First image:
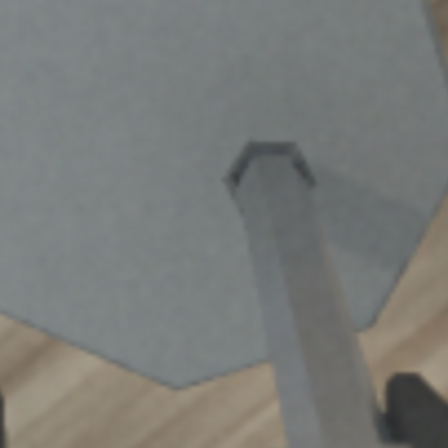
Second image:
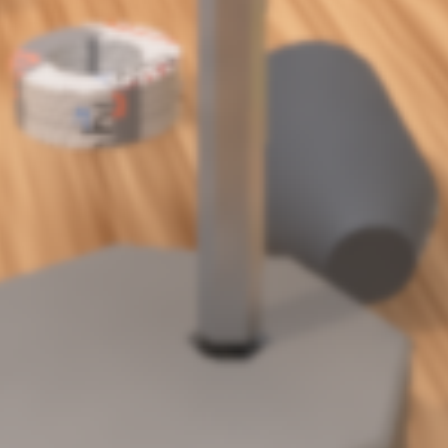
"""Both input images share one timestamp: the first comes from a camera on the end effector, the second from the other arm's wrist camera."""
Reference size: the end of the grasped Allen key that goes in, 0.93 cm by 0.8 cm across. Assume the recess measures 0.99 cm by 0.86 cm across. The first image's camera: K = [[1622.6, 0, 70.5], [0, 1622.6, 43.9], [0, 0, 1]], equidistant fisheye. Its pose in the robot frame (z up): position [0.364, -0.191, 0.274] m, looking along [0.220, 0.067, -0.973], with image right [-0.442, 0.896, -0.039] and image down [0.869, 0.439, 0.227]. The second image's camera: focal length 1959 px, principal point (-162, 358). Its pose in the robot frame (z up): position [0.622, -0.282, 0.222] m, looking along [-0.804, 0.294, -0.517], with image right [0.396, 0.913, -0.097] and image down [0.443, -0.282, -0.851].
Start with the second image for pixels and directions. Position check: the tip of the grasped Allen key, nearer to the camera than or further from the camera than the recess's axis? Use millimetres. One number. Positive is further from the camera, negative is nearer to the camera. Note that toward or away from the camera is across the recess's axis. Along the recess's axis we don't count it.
0.1
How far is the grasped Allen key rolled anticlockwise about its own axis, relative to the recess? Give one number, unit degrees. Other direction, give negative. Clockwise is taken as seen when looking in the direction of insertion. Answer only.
4.8
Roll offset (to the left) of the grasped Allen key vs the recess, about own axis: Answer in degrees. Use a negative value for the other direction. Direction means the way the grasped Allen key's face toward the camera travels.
-4.8
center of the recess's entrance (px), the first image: (269, 181)
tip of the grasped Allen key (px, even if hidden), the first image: (271, 184)
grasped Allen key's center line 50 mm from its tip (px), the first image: (311, 336)
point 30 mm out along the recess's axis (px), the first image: (290, 262)
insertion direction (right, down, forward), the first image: [0.04, -0.23, 0.97]
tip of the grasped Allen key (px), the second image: (229, 332)
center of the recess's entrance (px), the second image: (228, 340)
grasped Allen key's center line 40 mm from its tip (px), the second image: (231, 76)
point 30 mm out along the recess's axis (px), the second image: (230, 153)
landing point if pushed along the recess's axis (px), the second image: (229, 339)
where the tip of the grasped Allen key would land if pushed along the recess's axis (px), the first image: (270, 181)
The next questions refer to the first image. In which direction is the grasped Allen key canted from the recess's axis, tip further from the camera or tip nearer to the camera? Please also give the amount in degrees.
0.0°
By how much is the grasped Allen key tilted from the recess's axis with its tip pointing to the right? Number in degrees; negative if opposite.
-0.2
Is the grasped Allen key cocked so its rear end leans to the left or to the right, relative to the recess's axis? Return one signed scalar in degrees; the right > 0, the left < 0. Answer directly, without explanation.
0.2
